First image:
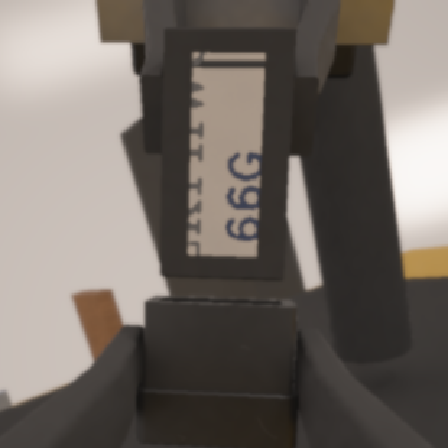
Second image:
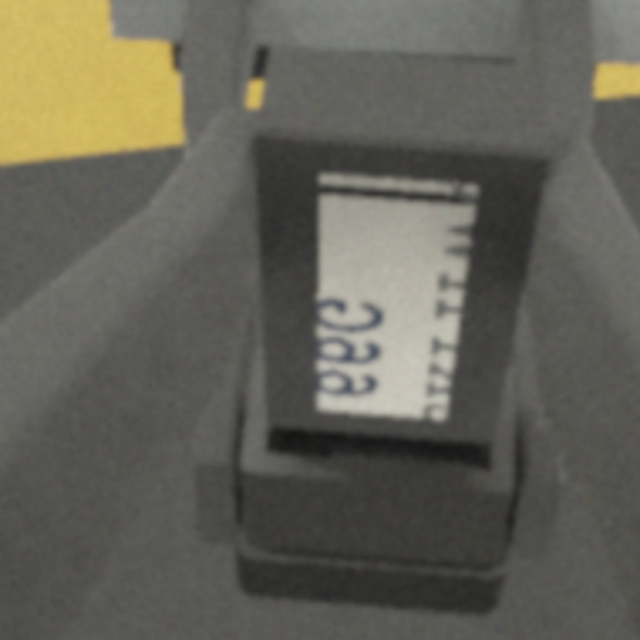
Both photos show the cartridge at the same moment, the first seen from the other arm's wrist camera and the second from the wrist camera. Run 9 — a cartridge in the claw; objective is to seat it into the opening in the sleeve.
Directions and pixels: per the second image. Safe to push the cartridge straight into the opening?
Yes. It's lined up and straight, so slide it straight in.
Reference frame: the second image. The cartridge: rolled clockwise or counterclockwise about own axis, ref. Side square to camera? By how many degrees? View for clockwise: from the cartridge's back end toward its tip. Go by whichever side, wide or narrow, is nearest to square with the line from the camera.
0°
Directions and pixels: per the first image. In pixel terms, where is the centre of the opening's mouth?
[221, 300]
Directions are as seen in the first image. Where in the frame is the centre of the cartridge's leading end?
[222, 278]
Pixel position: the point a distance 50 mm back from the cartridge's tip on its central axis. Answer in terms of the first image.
[230, 37]
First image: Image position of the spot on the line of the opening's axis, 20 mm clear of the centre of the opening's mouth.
[224, 209]
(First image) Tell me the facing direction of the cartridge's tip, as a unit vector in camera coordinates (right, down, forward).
[-0.03, 0.99, 0.16]
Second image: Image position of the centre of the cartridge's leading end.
[382, 393]
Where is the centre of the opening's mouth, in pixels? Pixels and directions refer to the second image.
[381, 416]
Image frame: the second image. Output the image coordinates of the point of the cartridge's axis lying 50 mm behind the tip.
[405, 96]
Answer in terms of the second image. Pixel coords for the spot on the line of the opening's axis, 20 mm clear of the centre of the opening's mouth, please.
[388, 319]
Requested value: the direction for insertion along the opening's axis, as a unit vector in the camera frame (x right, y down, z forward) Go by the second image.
[-0.03, 0.67, 0.74]
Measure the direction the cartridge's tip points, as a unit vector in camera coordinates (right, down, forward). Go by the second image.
[-0.03, 0.67, 0.74]
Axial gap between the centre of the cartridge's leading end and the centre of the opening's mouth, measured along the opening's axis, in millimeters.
5.1 mm
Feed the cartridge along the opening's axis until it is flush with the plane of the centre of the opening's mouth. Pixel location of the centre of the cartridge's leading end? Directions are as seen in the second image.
[381, 416]
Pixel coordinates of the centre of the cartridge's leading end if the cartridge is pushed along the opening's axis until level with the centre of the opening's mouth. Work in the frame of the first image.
[221, 300]
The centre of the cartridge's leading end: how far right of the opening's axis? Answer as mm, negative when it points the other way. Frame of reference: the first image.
0.0
